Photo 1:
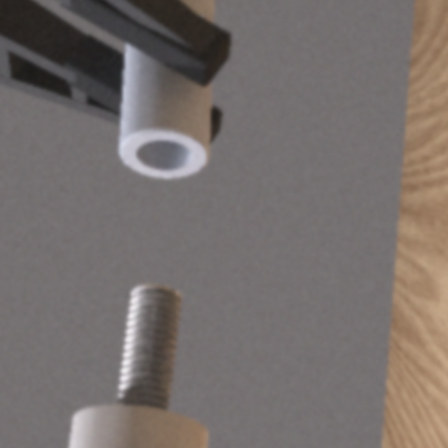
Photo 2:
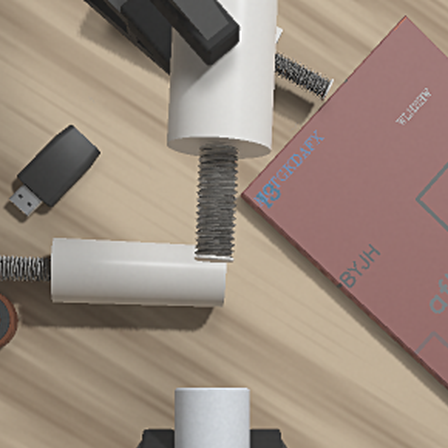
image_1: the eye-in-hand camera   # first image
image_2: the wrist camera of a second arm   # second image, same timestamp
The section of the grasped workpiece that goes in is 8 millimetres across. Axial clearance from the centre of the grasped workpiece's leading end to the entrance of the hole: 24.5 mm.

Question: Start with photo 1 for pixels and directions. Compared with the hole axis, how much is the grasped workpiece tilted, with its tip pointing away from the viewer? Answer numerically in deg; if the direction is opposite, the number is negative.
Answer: -3
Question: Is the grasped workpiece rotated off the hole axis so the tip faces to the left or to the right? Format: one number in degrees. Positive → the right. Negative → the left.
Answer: 4
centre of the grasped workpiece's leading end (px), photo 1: [157, 294]
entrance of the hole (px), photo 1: [164, 155]
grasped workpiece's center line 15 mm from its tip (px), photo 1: [146, 385]
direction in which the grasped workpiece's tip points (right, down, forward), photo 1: [0.09, -0.94, 0.32]
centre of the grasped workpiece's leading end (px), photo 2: [213, 260]
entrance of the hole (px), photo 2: [212, 388]
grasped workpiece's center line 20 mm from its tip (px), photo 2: [218, 156]
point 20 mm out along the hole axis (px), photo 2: [212, 284]
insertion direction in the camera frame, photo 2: [0.00, 1.00, -0.03]
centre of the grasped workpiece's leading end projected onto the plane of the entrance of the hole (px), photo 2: [213, 388]
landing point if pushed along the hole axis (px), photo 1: [164, 156]
